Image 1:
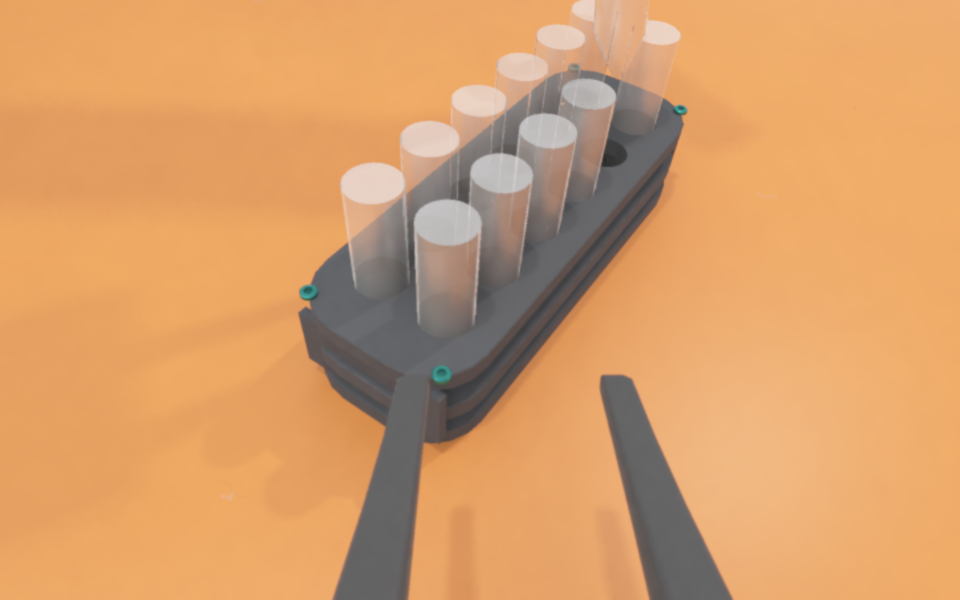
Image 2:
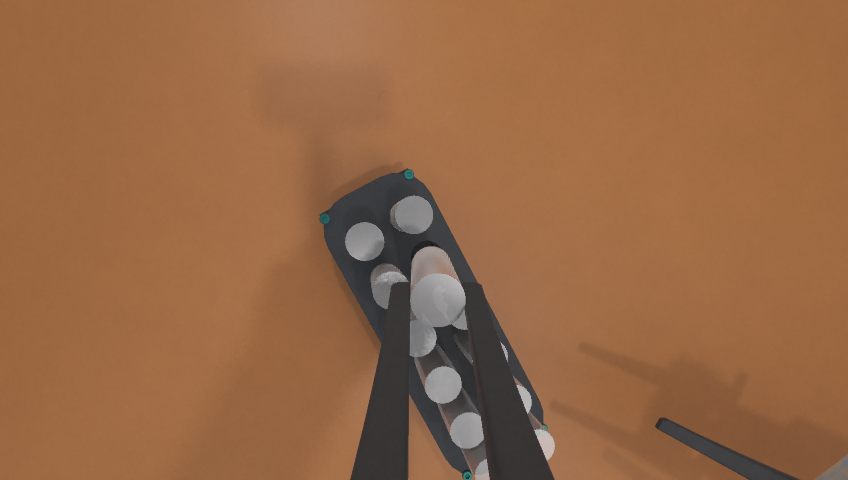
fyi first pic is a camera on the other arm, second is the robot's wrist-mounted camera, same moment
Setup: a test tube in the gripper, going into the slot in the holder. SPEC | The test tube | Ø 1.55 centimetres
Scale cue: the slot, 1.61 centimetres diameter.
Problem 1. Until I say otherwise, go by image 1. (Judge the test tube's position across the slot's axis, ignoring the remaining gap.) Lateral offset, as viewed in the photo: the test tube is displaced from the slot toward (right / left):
Left
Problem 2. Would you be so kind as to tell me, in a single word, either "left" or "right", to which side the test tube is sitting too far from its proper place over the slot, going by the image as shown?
left
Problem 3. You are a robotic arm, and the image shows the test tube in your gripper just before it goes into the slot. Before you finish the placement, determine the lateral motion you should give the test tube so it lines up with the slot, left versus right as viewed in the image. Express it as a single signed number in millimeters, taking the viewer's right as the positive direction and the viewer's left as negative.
+1.1 mm
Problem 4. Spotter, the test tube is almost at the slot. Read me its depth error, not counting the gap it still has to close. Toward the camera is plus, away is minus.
-3.2 mm
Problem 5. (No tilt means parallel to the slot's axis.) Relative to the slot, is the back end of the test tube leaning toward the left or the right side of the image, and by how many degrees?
Toward the left side, 9 degrees
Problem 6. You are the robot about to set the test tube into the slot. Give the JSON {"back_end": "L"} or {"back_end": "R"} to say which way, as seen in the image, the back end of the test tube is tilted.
{"back_end": "L"}
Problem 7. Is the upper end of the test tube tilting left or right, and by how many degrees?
Left, 9 degrees
